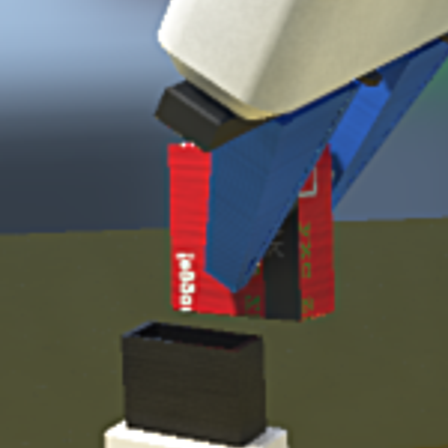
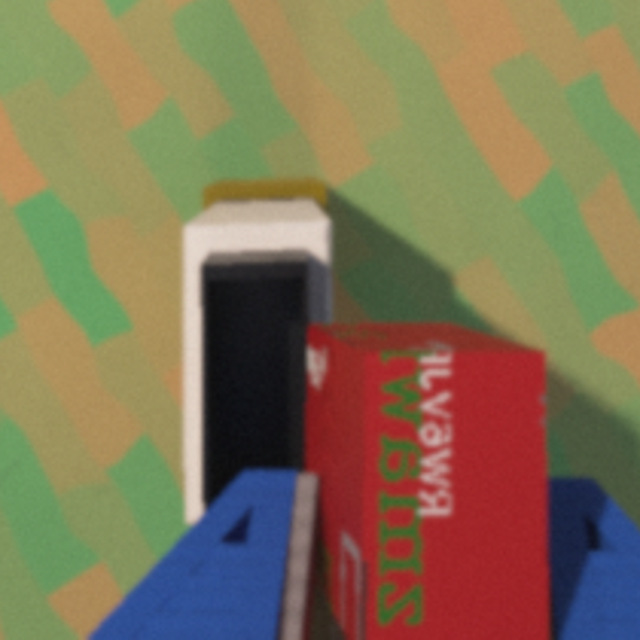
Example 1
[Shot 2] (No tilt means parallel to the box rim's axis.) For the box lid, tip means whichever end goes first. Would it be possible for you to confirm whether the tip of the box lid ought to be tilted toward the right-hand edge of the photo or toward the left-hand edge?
It ought to be tilted toward the right-hand edge.
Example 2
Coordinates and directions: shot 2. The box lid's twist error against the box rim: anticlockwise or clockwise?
The twist error is clockwise.
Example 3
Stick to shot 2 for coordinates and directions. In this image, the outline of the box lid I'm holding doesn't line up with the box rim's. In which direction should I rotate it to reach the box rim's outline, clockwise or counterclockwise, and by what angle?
Counterclockwise, 3°.
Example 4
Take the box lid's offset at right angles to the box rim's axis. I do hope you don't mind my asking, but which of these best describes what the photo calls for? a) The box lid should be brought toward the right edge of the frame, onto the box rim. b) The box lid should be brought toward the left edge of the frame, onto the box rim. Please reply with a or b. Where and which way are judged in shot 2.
b
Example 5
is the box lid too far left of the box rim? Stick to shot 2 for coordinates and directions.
no
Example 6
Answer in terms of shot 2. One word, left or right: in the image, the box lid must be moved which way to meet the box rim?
left
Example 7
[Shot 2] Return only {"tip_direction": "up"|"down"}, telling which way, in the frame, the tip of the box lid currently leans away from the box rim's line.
{"tip_direction": "down"}
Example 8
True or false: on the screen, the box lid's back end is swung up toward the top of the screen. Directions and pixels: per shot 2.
True
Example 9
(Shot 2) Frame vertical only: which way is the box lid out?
Toward the bottom
